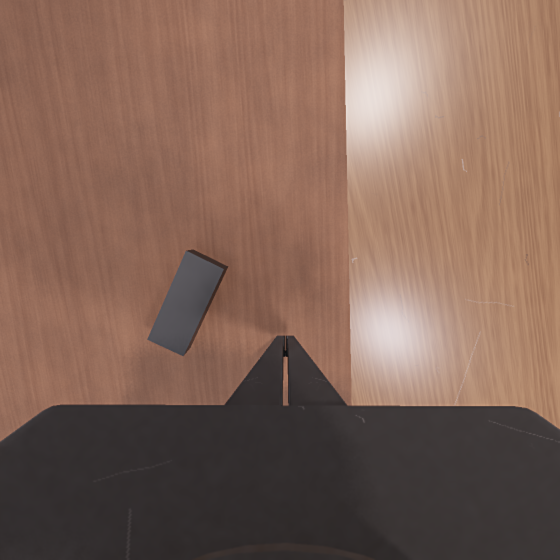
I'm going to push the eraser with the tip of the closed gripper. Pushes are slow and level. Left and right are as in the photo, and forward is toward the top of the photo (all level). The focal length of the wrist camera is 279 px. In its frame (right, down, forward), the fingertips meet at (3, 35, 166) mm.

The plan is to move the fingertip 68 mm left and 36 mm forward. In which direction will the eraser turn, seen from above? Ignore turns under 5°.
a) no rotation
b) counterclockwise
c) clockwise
b

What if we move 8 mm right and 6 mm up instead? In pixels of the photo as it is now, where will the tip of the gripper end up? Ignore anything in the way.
(299, 342)

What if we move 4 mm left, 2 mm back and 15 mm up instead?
(278, 352)
